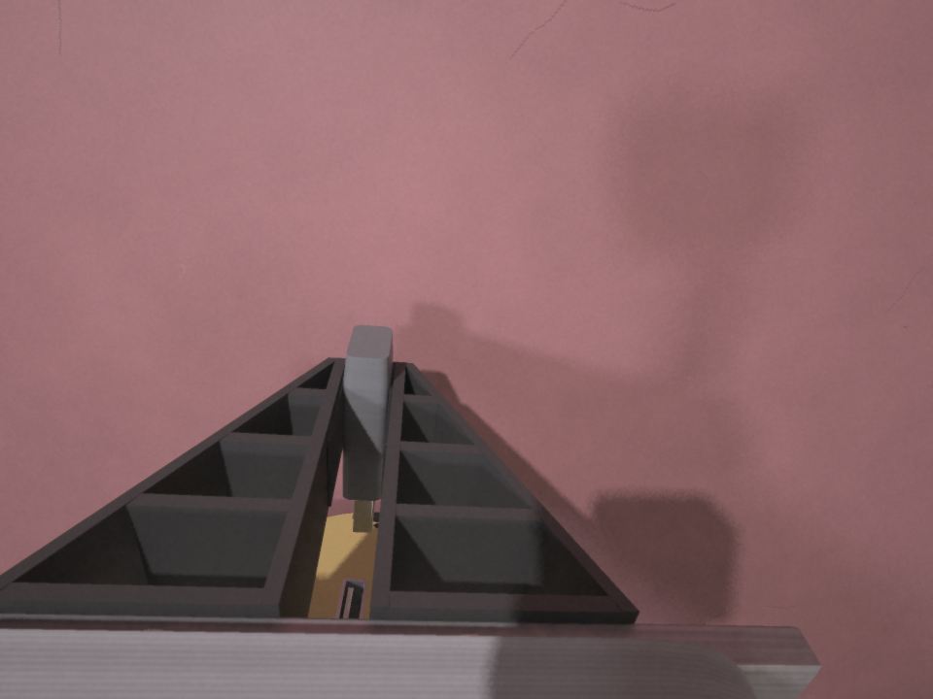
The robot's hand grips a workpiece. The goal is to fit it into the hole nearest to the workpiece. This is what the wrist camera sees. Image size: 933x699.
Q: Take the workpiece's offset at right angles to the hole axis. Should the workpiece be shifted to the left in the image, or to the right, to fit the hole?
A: It should be shifted to the right.

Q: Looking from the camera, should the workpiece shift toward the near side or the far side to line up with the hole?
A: Near side

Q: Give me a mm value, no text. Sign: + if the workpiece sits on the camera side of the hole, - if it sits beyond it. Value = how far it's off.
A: -3.4

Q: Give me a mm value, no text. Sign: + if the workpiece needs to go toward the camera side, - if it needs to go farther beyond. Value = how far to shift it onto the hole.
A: 3.4

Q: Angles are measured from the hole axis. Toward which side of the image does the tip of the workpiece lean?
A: Right

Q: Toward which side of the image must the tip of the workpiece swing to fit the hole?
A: Left
